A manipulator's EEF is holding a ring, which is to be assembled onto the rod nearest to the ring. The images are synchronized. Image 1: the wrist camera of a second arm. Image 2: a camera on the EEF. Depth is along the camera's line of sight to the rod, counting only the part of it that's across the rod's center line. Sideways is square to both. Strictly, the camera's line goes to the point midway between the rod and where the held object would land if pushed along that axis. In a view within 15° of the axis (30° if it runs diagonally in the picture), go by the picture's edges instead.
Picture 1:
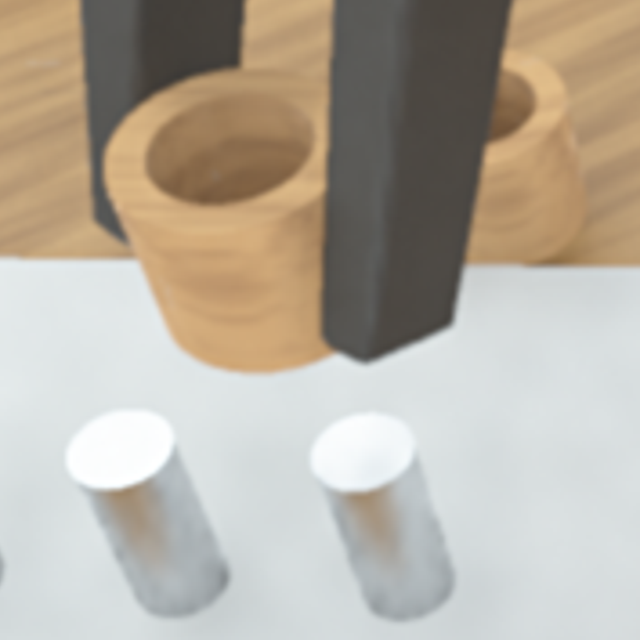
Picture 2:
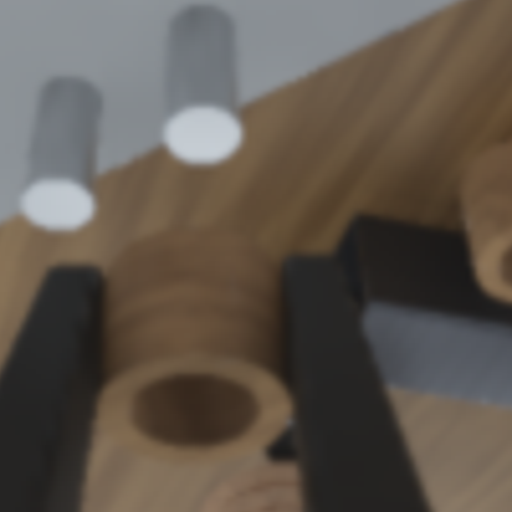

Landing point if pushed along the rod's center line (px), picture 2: (193, 145)
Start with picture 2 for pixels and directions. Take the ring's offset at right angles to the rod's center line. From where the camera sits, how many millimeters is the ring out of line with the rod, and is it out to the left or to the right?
1.2 mm, to the left
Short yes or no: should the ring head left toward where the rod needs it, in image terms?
No
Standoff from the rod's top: 22.3 mm
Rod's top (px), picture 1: (363, 452)
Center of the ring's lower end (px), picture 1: (281, 292)
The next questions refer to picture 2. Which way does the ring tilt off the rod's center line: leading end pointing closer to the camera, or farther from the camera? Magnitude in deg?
0°
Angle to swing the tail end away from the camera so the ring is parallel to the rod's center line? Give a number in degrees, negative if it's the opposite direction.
0
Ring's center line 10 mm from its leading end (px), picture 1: (251, 208)
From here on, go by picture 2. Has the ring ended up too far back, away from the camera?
Yes
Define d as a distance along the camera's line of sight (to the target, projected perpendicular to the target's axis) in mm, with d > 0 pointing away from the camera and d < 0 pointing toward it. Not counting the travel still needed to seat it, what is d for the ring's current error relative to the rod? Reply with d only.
1.6
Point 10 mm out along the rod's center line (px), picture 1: (338, 381)
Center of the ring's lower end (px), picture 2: (193, 283)
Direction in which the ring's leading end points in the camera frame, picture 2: [-0.01, -0.70, 0.72]
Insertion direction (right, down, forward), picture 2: [-0.01, -0.70, 0.71]
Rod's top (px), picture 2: (202, 135)
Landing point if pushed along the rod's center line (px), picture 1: (341, 457)
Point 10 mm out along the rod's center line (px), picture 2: (203, 193)
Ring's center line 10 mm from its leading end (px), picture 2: (193, 357)
